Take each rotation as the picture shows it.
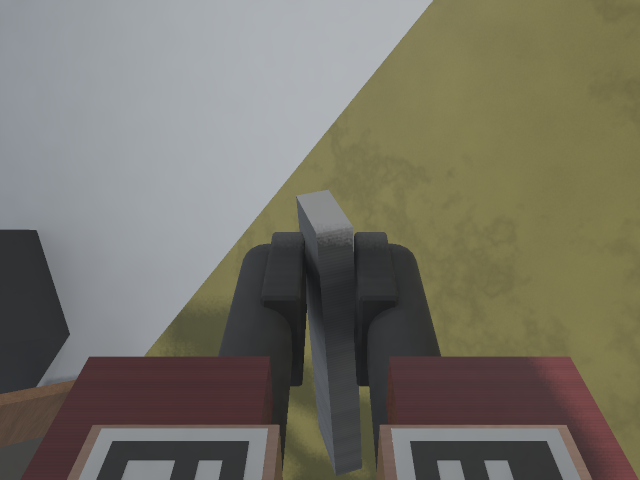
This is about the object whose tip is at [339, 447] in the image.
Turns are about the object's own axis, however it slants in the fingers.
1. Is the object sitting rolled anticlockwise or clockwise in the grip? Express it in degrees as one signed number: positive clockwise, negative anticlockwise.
-16

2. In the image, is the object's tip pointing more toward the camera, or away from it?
away
